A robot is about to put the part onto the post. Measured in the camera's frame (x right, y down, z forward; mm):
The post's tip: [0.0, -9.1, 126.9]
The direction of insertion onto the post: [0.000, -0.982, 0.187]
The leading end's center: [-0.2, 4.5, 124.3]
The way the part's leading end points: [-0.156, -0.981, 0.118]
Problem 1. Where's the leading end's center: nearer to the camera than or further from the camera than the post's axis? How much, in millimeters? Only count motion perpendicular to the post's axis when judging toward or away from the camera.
0 mm
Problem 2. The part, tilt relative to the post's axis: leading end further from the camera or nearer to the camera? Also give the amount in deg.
Nearer, 4°
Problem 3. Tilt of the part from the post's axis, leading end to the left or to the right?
Left
